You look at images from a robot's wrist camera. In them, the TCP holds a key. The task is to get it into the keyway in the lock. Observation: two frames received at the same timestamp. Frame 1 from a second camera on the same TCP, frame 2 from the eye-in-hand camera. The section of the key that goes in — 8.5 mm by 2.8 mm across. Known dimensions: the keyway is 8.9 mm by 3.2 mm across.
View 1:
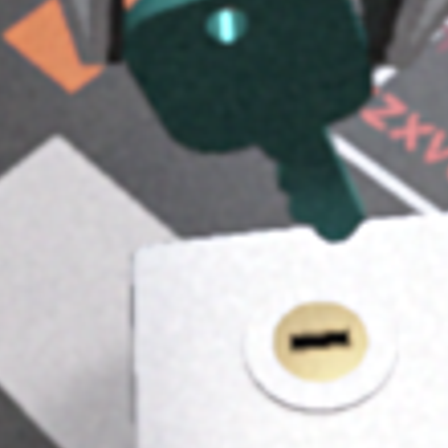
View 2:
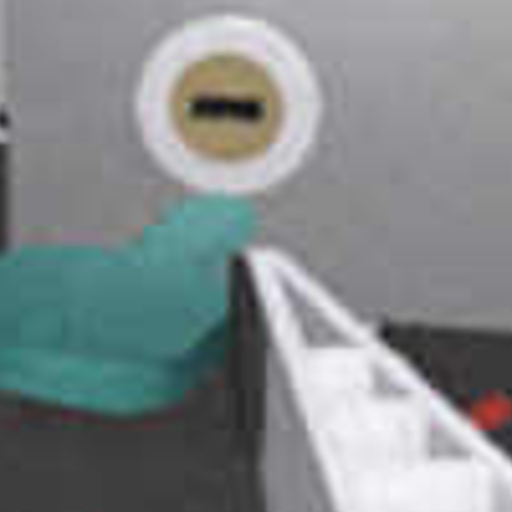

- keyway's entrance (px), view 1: [320, 340]
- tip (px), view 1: [338, 235]
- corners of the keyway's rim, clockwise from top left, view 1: [288, 334], [349, 328], [352, 347], [290, 353]
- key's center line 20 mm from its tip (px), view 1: [290, 140]
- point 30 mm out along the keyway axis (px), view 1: [313, 224]
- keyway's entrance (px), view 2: [226, 108]
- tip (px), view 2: [226, 205]
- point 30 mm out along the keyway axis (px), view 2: [197, 192]
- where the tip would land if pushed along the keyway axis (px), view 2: [250, 122]
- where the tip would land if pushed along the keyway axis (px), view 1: [341, 348]
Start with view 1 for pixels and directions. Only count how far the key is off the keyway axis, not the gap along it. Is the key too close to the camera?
Yes.
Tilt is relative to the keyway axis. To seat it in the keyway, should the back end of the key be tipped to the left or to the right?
right
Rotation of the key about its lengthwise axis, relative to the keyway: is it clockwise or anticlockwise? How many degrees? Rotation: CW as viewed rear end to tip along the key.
0°
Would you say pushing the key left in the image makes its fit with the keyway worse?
No
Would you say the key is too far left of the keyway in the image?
No
